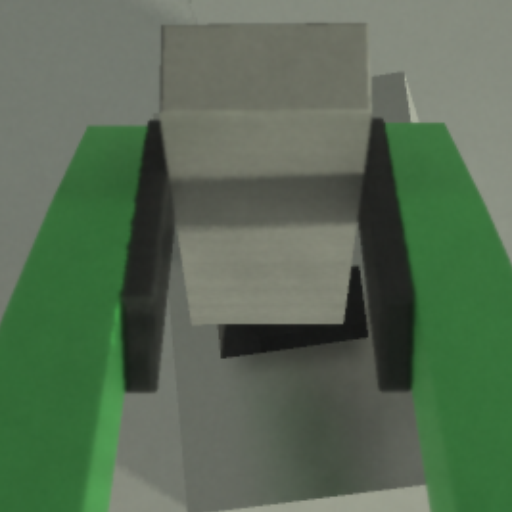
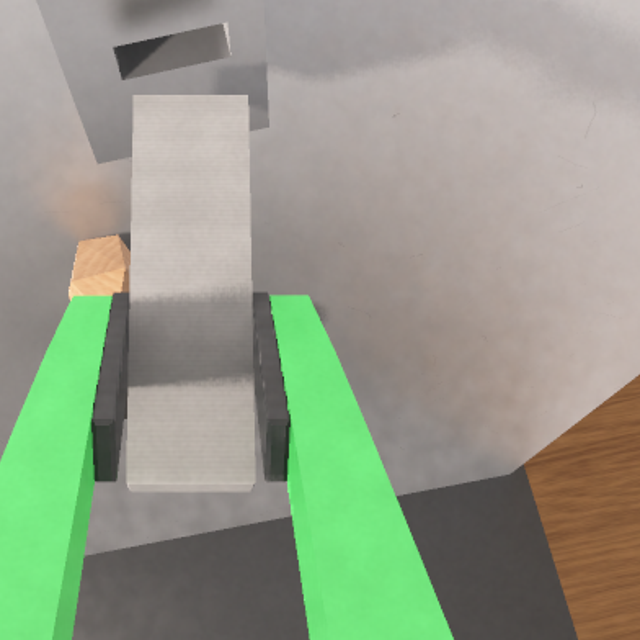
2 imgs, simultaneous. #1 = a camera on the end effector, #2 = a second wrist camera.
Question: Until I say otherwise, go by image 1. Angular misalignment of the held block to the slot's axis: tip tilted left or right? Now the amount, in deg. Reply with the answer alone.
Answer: left, 11 degrees
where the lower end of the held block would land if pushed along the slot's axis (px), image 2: (178, 52)
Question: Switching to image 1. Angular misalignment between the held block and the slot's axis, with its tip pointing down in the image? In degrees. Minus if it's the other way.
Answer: 4
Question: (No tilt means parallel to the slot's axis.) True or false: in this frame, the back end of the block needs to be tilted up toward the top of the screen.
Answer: False
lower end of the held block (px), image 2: (190, 107)
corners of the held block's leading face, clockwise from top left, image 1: (192, 257), (341, 256), (343, 324), (191, 325)
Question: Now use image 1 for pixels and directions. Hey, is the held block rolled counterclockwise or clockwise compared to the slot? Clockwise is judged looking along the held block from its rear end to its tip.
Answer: clockwise
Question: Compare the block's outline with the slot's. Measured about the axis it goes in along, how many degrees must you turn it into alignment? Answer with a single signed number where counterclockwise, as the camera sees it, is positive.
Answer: +5 degrees
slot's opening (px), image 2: (173, 52)
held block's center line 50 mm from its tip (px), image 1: (265, 76)
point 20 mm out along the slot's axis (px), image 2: (200, 176)
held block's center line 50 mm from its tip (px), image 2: (190, 475)
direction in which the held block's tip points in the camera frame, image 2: [0.00, -0.96, 0.29]
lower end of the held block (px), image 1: (267, 290)
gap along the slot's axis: 9.2 mm
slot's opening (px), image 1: (290, 311)
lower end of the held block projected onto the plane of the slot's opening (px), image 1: (283, 310)
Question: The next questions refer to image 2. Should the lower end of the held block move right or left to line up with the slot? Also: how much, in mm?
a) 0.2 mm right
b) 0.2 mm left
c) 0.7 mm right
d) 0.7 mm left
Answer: d
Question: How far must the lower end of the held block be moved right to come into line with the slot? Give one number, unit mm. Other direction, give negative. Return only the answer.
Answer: -0.7
